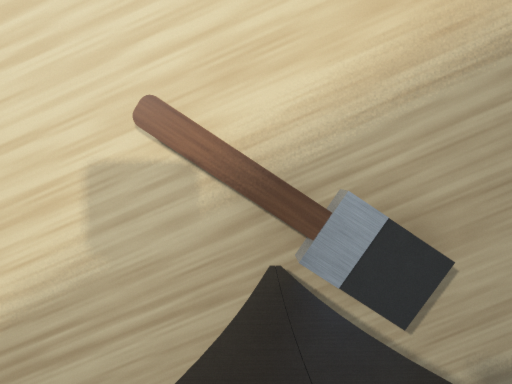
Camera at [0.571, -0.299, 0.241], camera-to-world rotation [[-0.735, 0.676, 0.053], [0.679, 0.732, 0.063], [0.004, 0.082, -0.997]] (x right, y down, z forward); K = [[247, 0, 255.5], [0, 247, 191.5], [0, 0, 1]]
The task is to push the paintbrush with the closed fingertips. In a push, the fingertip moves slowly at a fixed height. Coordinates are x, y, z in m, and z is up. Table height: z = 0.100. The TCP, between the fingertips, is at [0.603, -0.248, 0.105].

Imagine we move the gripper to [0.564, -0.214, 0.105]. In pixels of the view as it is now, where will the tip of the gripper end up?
[366, 273]

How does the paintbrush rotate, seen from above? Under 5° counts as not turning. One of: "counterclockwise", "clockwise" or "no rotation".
counterclockwise

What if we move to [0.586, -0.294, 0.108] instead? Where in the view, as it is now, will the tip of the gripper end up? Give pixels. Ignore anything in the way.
[242, 197]

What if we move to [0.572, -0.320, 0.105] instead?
[228, 144]
